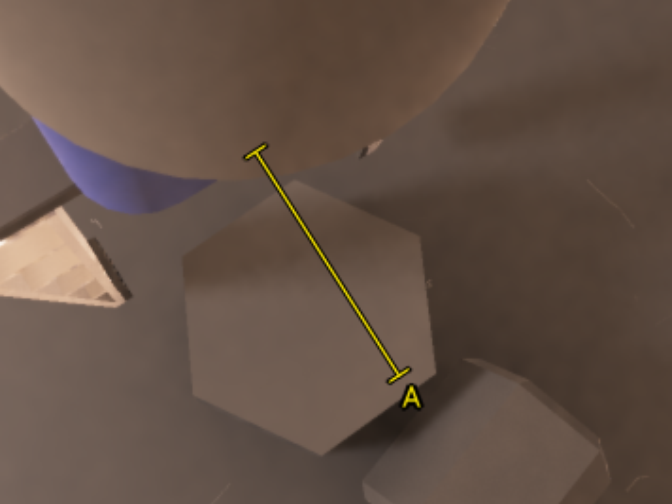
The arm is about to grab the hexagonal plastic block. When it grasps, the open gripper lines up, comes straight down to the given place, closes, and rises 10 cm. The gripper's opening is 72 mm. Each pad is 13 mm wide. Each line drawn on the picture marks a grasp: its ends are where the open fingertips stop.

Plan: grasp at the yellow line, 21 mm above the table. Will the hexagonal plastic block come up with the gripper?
No.
